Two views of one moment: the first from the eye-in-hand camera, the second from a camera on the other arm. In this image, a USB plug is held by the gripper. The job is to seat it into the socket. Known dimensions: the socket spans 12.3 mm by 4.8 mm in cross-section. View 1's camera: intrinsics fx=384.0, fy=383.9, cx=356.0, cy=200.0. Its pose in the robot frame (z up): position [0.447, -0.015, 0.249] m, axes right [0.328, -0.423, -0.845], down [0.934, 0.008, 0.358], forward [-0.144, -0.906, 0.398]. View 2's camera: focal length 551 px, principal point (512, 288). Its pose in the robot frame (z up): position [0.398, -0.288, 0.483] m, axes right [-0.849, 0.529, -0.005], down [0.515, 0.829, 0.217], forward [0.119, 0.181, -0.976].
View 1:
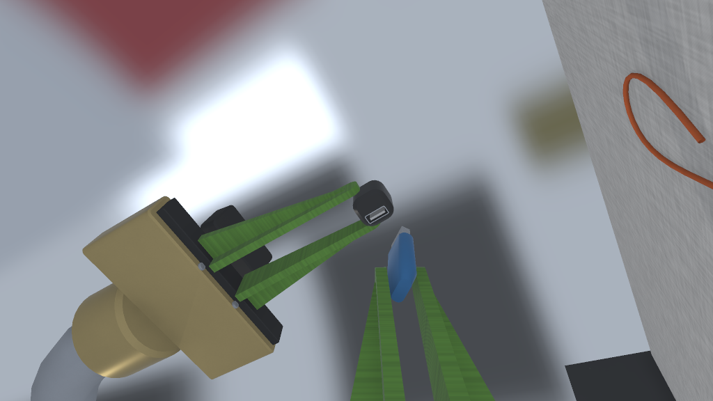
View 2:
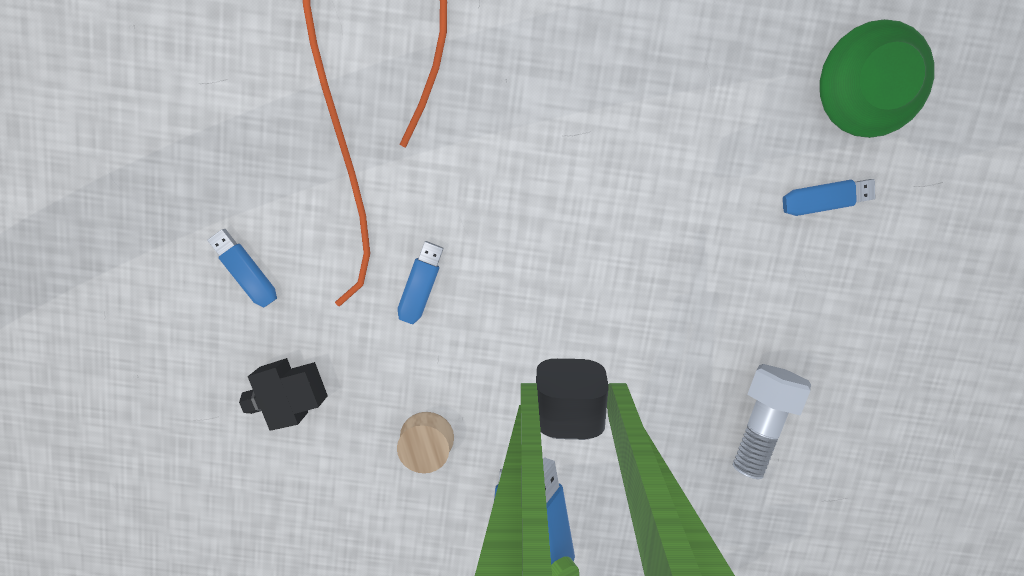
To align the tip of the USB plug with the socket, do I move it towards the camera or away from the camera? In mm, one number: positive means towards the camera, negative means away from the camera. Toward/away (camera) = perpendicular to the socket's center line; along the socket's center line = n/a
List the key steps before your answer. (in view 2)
View 2: tip at (540, 469), socket at (557, 421)
View 1: tip at (400, 237), socket at (376, 214)
Let g be the gap along the axis, d the offset away from view 2's camera, and s the offset to the right in view 2
s ≈ -4.8 mm
In view 2 it looks 16.3 mm out along the axis: 0.78 g - 0.62 d - 0.01 s = 16.3
In view 1 it looks 10.4 mm across the axis (right is positive): 0.89 d - 0.46 s = 10.4
Solving: g = 28.2 mm, d = 9.2 mm
Final answer: +9.2
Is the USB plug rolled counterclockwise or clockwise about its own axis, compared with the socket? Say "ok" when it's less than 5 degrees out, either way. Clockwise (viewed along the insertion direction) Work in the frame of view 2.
counterclockwise
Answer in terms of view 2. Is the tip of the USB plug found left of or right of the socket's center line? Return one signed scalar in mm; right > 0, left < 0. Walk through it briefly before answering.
Tip at (540, 469), socket at (557, 421)
Gap along the axis ≈ 28.1 mm
Pushed straight in, it lands at (542, 402)
Its miss has a component of 15.5 px left
Scale that way ≈ 3.23 px/mm
Offset = 15.5 / 3.23 = 4.8 mm
Final answer: -4.8
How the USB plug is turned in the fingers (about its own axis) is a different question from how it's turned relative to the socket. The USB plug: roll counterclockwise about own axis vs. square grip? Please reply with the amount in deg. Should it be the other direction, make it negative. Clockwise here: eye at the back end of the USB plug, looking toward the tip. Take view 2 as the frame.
-25
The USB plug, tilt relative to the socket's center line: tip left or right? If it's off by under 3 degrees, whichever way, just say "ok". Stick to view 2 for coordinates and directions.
left
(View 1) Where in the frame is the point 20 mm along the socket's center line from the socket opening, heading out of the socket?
(378, 232)
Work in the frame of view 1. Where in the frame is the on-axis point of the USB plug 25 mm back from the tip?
(400, 259)
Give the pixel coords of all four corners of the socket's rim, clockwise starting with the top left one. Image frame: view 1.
(365, 216), (383, 206), (388, 212), (369, 223)
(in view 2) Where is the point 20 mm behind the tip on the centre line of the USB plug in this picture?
(548, 513)
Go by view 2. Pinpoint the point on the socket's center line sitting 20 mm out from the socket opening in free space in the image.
(554, 472)
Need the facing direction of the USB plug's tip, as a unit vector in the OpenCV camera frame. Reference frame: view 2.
[-0.17, -0.90, -0.40]
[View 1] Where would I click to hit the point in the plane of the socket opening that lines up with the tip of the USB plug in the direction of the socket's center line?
(395, 212)
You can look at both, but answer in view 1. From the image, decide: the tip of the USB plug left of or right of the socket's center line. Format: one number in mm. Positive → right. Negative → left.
+10.4
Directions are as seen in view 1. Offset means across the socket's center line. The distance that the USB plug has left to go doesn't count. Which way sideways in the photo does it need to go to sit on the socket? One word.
left
